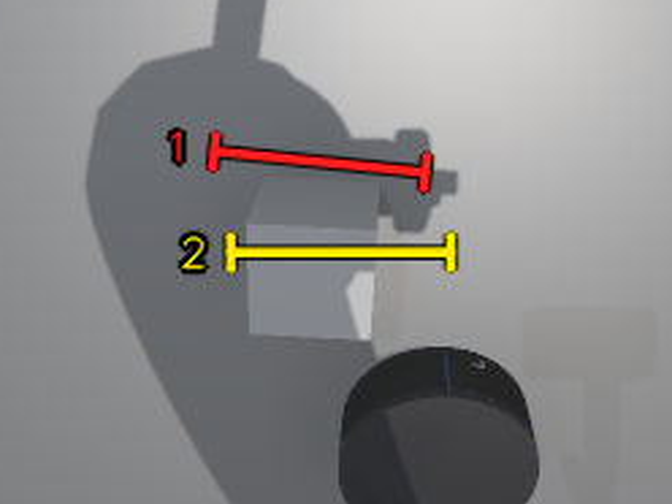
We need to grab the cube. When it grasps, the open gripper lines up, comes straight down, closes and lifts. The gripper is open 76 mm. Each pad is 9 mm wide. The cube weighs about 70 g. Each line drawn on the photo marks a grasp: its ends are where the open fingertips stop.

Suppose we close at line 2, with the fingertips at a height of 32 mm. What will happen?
It's held firmly, and lifts cleanly.
